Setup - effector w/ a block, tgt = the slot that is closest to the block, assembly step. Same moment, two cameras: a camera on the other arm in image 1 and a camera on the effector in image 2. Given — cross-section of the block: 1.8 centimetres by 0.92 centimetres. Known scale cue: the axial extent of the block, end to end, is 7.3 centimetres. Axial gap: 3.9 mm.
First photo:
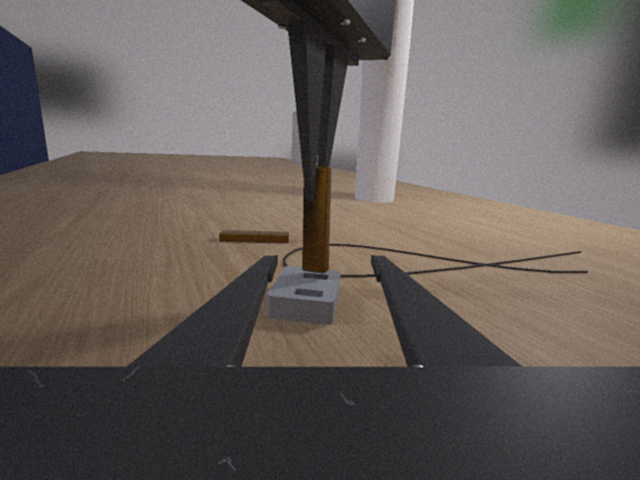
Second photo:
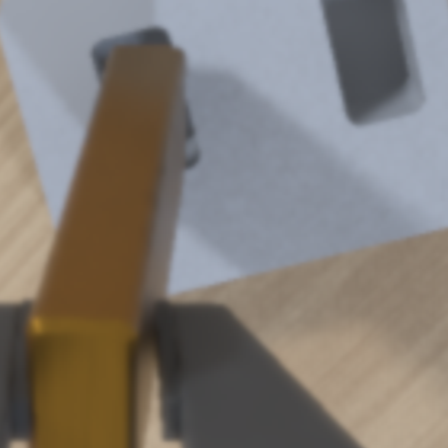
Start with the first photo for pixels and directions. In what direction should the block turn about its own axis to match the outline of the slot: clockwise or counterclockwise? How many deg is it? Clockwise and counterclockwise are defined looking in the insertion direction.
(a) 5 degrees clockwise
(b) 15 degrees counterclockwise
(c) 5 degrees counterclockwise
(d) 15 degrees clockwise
b
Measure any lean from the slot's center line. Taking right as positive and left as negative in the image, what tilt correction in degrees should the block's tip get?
-2°
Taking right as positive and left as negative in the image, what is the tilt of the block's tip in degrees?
2°
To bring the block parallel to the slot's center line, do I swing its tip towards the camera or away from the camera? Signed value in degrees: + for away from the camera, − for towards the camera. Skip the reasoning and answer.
7
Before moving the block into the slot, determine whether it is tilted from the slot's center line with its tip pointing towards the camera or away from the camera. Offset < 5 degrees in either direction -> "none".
towards
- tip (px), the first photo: (315, 271)
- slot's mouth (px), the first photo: (315, 276)
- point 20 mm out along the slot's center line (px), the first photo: (316, 249)
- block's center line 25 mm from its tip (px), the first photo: (316, 236)
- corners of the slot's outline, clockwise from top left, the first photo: (303, 272), (328, 274), (327, 280), (301, 277)
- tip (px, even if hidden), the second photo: (147, 114)
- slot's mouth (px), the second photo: (146, 105)
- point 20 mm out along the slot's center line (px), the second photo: (151, 154)
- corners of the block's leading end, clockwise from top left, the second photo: (116, 48), (179, 50), (177, 177), (116, 175)
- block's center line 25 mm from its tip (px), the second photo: (130, 195)
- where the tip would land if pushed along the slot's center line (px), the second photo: (146, 105)
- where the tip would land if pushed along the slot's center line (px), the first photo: (315, 276)
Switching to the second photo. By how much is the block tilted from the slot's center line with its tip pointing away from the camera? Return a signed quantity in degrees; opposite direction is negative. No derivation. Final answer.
-4
